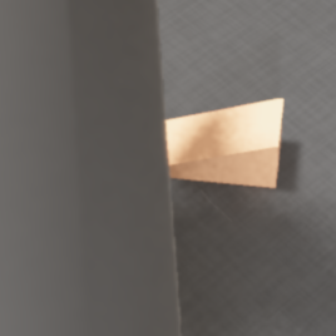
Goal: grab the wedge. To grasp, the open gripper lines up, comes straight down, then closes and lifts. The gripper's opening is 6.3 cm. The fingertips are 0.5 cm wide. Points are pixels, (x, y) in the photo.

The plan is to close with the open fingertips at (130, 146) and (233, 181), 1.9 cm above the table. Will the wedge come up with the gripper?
No.
